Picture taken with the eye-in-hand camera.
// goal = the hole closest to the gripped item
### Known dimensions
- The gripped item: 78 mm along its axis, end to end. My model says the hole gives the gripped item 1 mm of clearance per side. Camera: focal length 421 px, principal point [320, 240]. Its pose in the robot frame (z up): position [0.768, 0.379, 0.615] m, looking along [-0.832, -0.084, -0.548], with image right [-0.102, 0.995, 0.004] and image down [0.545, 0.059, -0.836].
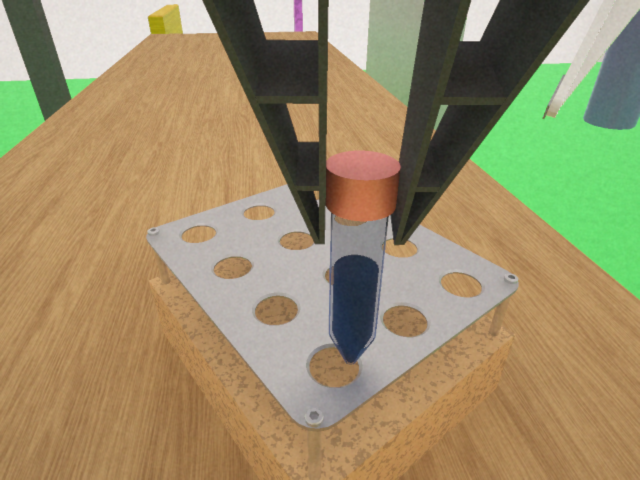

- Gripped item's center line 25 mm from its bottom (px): [353, 310]
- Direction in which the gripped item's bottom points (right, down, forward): [0.00, 0.84, 0.55]
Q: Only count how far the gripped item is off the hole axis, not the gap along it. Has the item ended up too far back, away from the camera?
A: Yes
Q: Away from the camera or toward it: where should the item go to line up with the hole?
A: Toward it
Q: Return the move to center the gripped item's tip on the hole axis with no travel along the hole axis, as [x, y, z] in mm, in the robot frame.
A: [1.2, -5.9, 0.0]
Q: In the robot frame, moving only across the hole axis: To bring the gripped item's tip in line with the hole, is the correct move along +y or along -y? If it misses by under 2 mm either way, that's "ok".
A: -y
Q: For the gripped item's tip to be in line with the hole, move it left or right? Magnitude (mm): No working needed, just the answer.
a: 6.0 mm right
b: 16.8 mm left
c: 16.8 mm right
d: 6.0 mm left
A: d
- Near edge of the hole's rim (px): [332, 385]
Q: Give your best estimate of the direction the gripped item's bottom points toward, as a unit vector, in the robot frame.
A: [0.00, 0.00, -1.00]
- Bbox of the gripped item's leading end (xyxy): [344, 356, 355, 365]
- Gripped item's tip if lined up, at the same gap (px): [334, 361]
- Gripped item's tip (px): [350, 360]
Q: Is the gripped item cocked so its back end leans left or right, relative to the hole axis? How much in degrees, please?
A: 0.0 degrees
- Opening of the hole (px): [334, 364]
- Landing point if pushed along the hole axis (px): [350, 363]
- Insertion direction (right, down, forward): [0.00, 0.84, 0.55]
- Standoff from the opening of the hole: 1.6 mm
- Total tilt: 0.0 degrees
